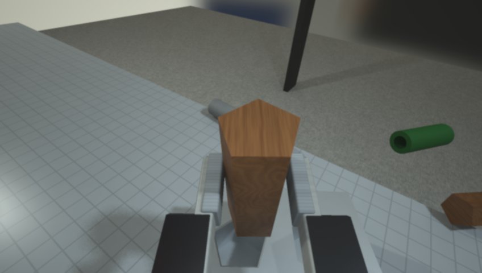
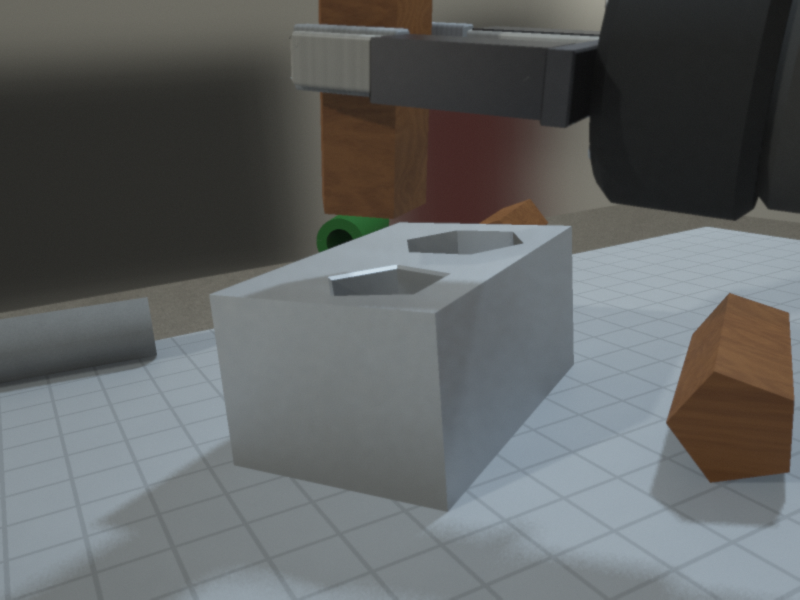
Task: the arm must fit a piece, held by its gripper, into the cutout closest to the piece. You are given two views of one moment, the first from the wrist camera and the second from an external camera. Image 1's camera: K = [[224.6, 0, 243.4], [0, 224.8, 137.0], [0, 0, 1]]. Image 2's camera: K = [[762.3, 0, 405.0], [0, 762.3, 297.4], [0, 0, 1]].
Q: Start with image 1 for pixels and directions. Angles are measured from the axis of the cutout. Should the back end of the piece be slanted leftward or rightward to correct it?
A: It should be slanted rightward.
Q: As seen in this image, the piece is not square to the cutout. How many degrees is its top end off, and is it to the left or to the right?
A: 2 degrees, to the left
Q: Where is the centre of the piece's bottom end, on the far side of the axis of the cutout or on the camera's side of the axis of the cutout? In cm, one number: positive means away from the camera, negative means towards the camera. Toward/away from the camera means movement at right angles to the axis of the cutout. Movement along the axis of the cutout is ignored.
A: 0.81
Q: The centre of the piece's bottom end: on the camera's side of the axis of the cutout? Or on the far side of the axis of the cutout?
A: far side
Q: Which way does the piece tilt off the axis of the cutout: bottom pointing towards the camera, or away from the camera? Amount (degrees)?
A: away, 9 deg
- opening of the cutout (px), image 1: [240, 240]
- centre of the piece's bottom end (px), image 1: [253, 214]
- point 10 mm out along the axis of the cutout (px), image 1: [241, 233]
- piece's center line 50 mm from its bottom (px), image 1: [256, 170]
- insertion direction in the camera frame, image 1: [-0.06, 0.77, 0.64]
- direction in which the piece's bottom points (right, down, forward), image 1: [0.00, 0.67, 0.74]
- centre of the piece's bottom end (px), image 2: [369, 203]
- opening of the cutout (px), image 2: [384, 280]
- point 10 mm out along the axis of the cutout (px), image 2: [381, 247]
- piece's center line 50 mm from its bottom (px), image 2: [370, 28]
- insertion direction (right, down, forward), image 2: [0.07, 0.96, 0.26]
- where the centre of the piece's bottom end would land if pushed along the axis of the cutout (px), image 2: [375, 273]
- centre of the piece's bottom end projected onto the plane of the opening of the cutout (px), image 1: [250, 231]
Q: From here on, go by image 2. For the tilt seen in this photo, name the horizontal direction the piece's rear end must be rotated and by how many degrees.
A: Left, 5°
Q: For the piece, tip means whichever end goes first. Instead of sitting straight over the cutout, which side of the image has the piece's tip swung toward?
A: Left
